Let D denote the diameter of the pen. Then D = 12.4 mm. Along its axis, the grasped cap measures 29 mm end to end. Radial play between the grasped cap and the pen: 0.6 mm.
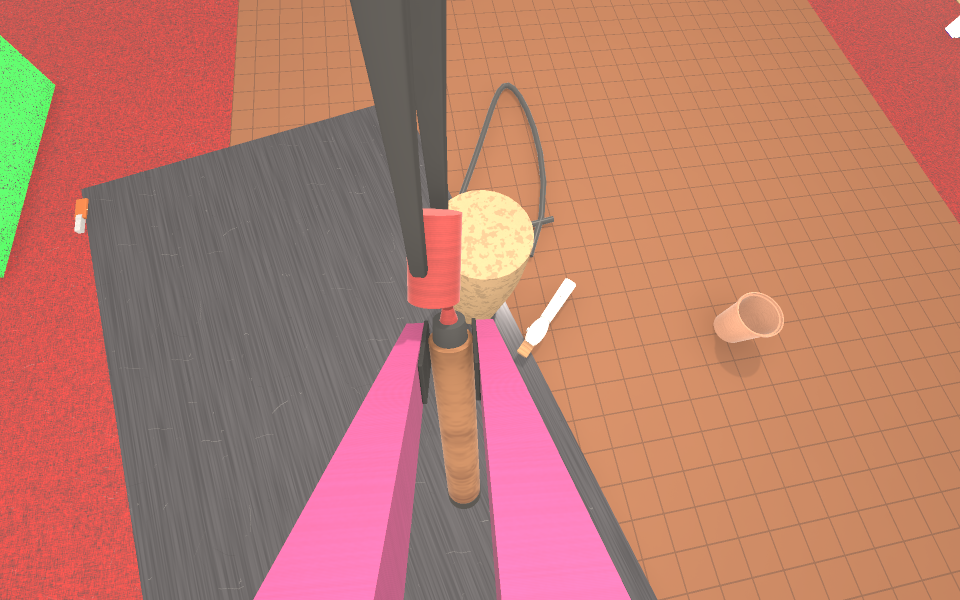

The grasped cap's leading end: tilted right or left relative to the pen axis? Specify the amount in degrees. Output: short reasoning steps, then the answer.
Leading end at [433, 300]
20 mm back along its center line: [434, 239]
If it were straight, that would be at [427, 245]
The difference has a component of 6.8 px right
At about 3.27 px/mm, that's 6.8 / 3.27 = 2.1 mm
Its rear end leans asin(2.1 / 20) = 6° that way, so its leading end points left
=> Left, 6°

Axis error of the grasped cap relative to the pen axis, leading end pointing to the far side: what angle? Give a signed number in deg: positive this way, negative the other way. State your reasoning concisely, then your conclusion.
If it were straight, the grasped cap would be seen about 57° from end-on
It's seen about 70° from end-on
Its rear end leans 70 - 57 = 13° to the far side, so its leading end points to the near side
=> -13

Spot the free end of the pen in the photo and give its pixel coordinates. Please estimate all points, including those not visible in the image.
[447, 307]

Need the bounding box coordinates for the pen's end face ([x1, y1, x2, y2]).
[442, 304, 453, 310]

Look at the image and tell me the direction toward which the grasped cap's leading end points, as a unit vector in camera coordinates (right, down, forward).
[-0.04, 0.94, 0.33]

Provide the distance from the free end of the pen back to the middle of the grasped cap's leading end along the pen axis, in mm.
2.3 mm

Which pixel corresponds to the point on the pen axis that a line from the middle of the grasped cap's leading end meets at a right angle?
[447, 301]

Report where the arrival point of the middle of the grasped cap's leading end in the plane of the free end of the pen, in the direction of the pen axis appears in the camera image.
[434, 305]
